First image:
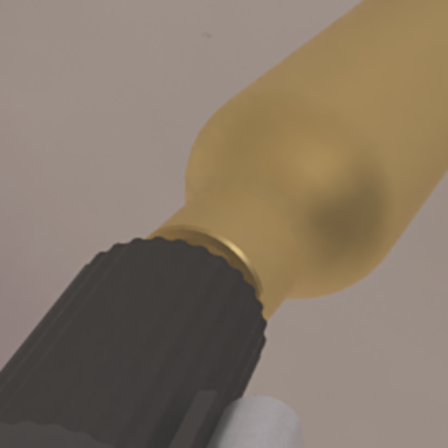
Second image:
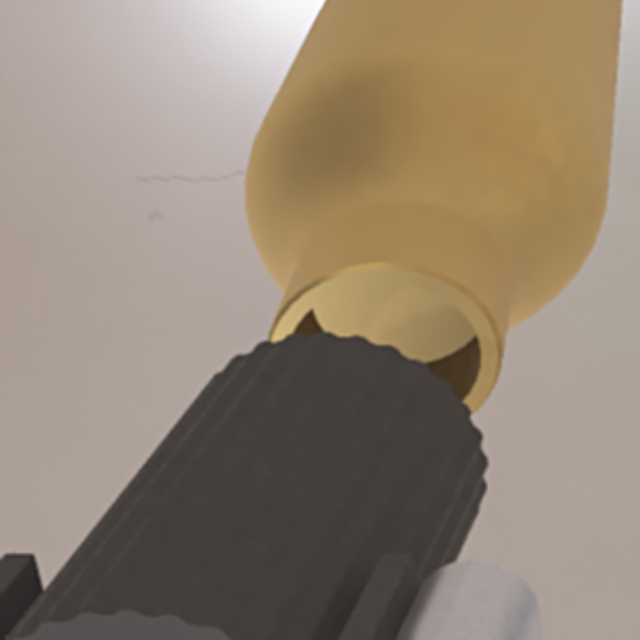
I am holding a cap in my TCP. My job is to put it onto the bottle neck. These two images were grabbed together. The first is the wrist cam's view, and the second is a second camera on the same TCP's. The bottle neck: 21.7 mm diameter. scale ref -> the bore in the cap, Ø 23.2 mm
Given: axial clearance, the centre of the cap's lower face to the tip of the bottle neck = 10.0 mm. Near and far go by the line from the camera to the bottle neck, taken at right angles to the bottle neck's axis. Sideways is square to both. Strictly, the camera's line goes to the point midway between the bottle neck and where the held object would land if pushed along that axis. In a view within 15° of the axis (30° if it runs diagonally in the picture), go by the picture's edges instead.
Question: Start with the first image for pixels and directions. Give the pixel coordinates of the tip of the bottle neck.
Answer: [196, 292]
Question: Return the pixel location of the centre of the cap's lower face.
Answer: [168, 320]
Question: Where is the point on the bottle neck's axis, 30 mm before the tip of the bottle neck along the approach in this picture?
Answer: [50, 440]
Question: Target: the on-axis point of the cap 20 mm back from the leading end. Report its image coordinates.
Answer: [98, 434]
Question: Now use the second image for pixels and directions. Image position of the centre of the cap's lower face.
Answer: [340, 456]
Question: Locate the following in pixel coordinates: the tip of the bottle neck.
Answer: [385, 359]
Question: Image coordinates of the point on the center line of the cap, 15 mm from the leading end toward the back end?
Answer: [265, 580]
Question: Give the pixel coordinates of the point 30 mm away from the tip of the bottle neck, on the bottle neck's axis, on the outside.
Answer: [317, 605]
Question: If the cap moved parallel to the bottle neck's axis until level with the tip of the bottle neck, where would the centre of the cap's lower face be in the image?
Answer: [361, 384]
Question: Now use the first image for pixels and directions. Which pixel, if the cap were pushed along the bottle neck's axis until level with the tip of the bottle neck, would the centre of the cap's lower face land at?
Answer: [209, 278]
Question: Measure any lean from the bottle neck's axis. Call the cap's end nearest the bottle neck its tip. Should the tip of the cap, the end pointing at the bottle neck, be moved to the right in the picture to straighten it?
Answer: Yes
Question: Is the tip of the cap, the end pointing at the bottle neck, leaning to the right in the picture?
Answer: No
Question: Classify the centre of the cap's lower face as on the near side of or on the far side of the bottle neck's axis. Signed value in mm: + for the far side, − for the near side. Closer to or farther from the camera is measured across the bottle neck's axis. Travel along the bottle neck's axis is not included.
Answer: -4
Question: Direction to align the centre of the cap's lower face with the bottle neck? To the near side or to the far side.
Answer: Far side
